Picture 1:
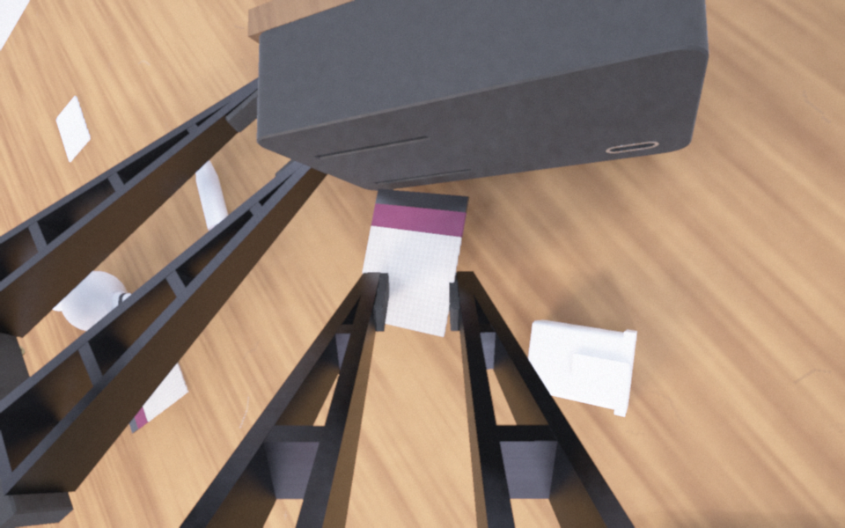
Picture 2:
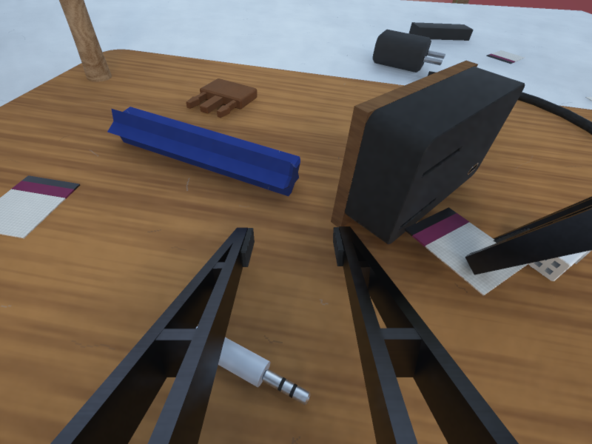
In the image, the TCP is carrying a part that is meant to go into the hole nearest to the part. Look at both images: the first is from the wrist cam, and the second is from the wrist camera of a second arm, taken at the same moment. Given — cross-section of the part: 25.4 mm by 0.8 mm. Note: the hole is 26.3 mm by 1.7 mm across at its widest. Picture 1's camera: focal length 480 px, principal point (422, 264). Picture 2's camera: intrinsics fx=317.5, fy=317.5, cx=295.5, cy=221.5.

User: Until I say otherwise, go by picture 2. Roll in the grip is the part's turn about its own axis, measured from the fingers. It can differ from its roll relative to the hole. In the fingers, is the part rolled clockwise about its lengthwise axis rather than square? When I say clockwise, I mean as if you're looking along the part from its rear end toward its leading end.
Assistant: no
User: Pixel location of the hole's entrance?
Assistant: (418, 212)
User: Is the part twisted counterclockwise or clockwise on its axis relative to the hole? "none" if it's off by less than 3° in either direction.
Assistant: none
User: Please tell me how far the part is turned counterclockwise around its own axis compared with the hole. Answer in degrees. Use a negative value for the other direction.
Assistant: 0
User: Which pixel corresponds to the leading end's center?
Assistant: (427, 218)
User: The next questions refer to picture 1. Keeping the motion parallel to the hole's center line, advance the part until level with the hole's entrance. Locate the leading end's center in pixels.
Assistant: (421, 177)
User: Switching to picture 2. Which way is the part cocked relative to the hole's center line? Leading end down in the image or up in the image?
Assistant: up
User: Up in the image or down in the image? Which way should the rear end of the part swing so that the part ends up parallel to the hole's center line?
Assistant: up
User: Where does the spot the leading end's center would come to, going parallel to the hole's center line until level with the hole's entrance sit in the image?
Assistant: (418, 212)
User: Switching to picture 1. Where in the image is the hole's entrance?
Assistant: (421, 177)
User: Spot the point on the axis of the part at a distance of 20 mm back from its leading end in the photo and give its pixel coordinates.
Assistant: (407, 271)
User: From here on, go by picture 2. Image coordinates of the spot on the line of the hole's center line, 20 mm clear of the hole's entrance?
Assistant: (465, 241)
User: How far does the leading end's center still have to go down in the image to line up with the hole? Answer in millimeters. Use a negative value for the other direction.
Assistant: -0.1
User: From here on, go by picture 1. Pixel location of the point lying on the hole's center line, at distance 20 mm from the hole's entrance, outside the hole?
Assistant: (422, 256)
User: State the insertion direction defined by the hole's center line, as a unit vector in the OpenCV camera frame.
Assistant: [-0.01, -1.00, 0.09]
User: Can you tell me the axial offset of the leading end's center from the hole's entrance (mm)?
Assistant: 3.9
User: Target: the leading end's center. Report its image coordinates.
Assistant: (421, 192)
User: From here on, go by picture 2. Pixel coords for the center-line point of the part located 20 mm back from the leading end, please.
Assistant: (471, 251)
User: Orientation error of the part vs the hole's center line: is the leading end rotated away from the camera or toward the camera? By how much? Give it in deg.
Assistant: 10° away
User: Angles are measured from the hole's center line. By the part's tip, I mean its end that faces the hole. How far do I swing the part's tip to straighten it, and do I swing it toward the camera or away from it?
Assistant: 10°, toward the camera
